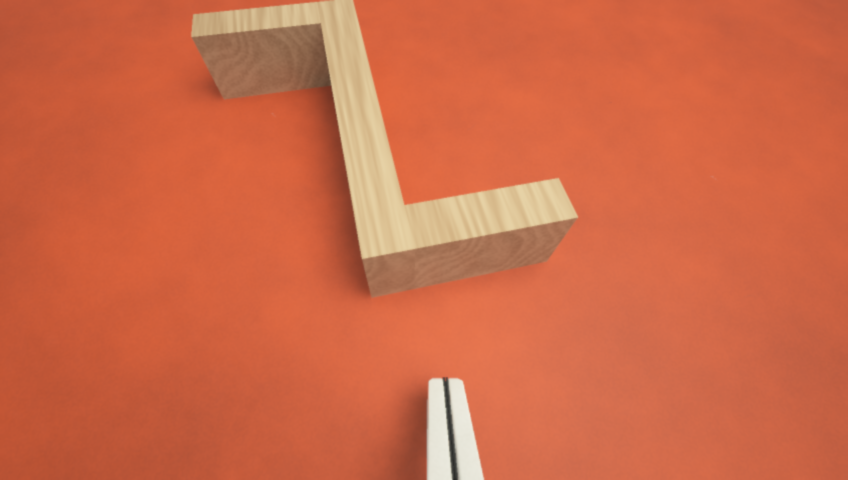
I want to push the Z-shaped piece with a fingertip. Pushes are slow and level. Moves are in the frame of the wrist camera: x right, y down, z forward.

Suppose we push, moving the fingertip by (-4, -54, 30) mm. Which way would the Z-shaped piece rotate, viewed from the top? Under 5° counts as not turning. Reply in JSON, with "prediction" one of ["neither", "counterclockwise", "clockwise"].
{"prediction": "counterclockwise"}

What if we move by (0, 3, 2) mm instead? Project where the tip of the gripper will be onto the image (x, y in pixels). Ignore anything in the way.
(444, 394)

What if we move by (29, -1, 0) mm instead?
(541, 383)

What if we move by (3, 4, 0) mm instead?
(456, 399)
